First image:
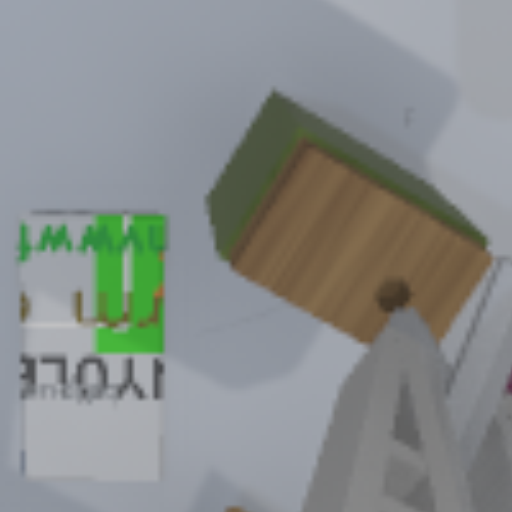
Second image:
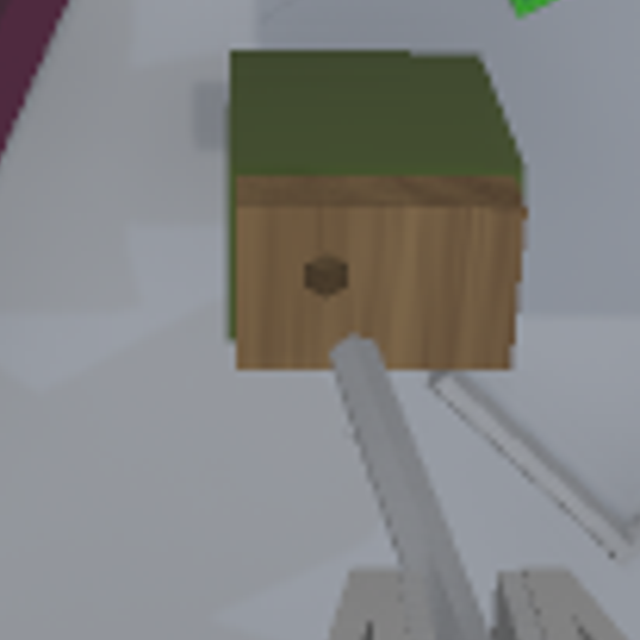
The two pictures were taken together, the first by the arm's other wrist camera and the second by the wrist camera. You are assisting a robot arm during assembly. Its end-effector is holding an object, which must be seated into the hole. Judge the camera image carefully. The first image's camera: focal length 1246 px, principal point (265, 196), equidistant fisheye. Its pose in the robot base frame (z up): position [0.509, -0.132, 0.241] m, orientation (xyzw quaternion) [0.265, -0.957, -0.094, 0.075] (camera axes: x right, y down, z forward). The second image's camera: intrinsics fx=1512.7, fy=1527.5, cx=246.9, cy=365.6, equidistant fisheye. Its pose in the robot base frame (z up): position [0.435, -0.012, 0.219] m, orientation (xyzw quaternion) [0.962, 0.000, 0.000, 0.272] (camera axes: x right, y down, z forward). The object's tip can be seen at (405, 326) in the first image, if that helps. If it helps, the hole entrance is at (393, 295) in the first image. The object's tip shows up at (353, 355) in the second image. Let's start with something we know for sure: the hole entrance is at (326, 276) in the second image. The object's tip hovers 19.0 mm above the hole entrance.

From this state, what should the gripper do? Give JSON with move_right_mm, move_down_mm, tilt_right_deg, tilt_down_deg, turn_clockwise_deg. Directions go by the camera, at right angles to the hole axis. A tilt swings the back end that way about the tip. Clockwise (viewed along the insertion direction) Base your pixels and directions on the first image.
{"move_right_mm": 1.9, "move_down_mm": 1.1, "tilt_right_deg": 6, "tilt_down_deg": 7, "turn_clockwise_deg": 10}
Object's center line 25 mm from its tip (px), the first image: (425, 367)
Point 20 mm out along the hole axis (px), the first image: (419, 335)
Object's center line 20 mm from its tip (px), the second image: (393, 462)
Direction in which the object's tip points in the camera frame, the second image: [-0.15, -0.56, 0.82]
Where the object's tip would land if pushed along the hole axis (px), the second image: (344, 276)
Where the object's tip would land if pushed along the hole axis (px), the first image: (382, 288)
